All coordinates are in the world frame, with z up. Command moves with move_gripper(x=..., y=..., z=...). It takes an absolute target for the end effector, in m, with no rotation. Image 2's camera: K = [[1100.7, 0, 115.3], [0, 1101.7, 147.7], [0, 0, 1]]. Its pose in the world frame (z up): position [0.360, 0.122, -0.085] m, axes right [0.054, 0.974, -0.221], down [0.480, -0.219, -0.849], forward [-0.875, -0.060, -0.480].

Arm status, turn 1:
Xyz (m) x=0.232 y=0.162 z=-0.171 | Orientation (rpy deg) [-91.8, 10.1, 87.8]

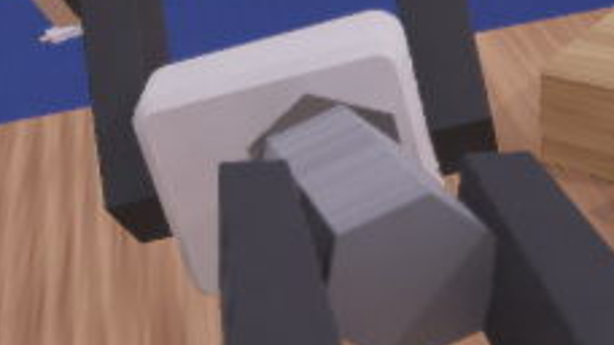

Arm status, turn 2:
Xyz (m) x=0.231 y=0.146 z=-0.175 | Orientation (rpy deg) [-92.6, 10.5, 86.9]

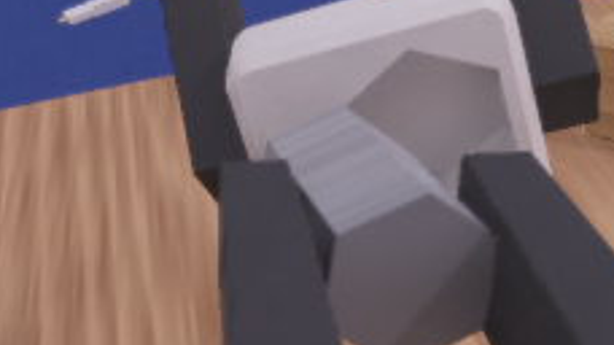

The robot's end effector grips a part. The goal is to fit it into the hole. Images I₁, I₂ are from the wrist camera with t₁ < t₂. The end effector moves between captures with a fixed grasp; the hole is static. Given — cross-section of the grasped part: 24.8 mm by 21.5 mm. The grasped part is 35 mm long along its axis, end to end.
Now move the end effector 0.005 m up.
move_gripper(x=0.231, y=0.146, z=-0.170)
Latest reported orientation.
[-92.6, 10.5, 86.9]
